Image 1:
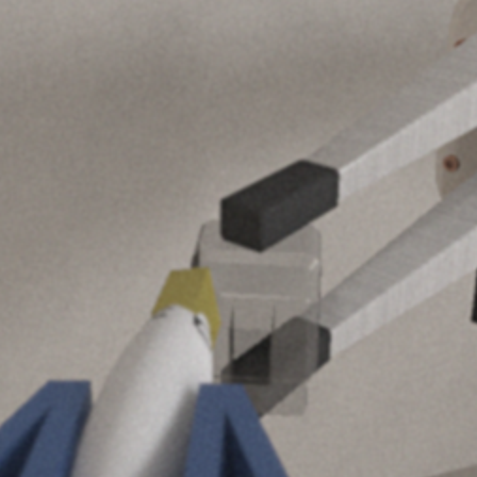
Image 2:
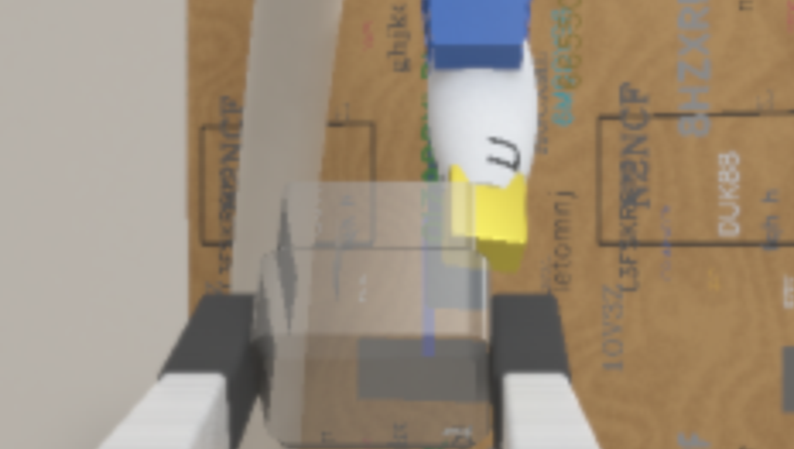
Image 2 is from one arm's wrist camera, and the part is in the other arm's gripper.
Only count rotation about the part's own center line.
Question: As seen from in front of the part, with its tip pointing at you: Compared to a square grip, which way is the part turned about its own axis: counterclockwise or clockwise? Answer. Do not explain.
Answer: clockwise
